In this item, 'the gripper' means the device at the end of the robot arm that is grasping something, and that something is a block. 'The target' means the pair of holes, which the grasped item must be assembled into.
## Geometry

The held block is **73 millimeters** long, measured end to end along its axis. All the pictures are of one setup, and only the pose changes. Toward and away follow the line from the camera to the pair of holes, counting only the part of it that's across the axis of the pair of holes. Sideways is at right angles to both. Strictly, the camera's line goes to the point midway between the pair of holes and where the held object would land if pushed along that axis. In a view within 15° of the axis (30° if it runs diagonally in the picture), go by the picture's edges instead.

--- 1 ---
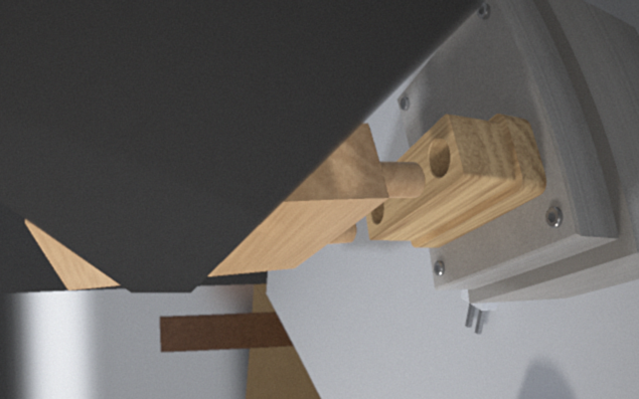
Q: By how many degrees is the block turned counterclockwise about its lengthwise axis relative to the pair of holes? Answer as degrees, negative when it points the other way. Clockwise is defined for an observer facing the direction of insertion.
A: 0
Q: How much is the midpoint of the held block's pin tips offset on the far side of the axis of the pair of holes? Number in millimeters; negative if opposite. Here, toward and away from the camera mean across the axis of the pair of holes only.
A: -2
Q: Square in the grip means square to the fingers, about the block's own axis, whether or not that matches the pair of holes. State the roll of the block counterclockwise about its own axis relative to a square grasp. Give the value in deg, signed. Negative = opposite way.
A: -10

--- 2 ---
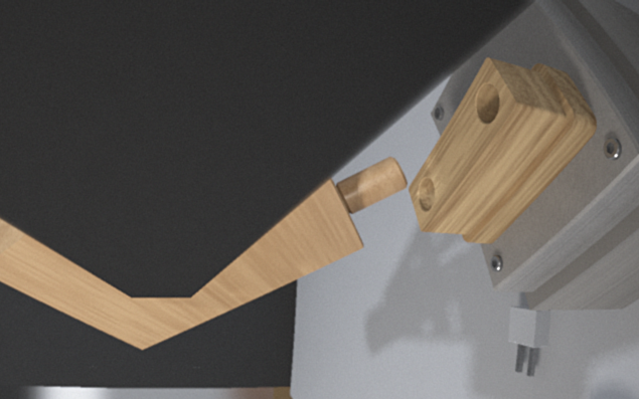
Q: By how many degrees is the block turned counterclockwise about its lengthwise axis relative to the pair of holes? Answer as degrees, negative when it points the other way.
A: 4
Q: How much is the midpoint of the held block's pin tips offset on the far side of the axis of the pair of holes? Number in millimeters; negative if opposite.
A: -15
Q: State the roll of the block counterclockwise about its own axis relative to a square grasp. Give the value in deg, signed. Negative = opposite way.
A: 5

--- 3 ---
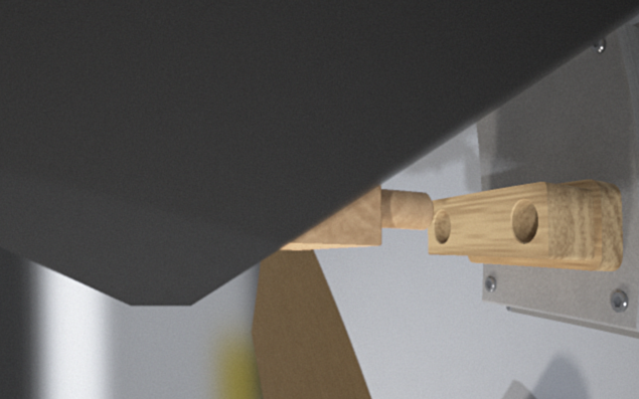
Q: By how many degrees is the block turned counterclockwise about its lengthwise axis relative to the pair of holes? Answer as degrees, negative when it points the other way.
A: 1
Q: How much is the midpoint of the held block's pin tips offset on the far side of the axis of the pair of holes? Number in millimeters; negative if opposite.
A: 7
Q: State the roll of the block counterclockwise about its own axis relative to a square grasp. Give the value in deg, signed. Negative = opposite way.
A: -25

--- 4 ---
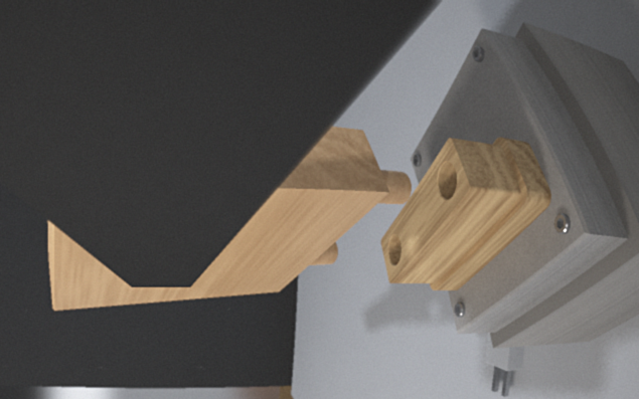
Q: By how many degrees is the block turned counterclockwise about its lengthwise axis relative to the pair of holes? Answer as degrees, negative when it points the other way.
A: -4
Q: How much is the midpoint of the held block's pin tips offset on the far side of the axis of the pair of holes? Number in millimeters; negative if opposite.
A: 2
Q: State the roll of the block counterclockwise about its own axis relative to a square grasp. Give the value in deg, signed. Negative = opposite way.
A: 1

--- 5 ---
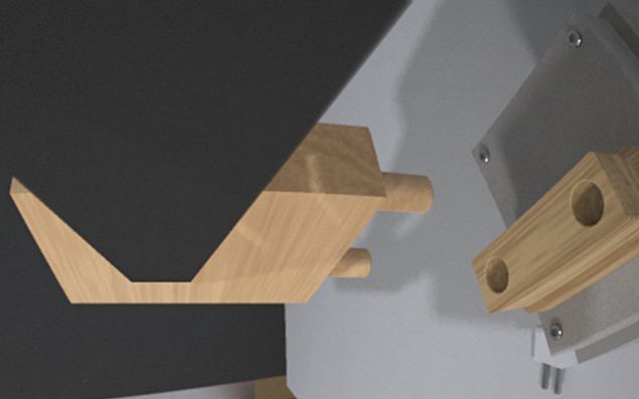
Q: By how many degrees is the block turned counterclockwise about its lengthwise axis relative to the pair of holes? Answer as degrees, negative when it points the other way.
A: -2
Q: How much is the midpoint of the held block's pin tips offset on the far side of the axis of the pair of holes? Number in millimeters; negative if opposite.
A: 20
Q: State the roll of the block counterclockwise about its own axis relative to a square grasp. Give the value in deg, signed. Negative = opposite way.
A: 0

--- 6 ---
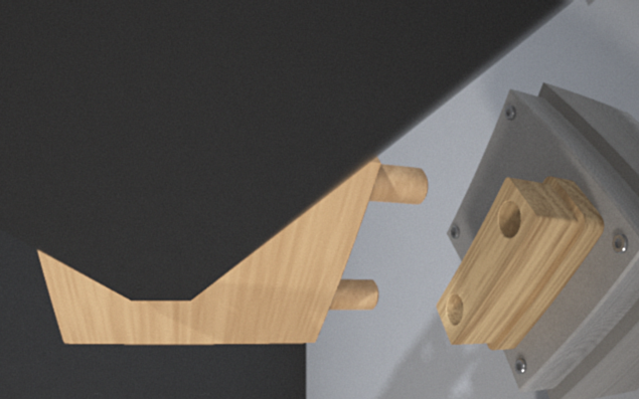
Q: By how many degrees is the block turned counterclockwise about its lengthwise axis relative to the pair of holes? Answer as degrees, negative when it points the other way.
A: 0
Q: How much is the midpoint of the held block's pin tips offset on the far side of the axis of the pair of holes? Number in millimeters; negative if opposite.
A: -5
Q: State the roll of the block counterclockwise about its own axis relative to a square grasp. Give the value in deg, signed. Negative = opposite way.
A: 20
